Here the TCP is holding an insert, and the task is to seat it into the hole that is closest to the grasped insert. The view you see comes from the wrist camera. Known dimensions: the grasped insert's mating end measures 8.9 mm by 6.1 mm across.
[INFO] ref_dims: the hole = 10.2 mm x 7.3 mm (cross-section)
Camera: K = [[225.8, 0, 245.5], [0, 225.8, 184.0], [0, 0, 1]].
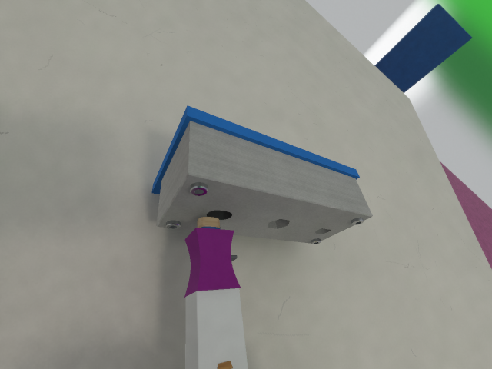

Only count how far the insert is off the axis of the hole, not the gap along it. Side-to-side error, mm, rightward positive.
-4.5 mm

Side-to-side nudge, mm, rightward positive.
4.5 mm

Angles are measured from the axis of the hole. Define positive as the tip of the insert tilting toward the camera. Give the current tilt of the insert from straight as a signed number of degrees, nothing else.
2

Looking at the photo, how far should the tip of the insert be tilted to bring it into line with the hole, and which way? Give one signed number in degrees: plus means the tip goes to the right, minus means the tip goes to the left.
2°

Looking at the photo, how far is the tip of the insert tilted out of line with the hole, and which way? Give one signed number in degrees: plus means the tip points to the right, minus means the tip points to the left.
-2°

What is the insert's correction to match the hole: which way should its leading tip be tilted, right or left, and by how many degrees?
Right, 2 degrees
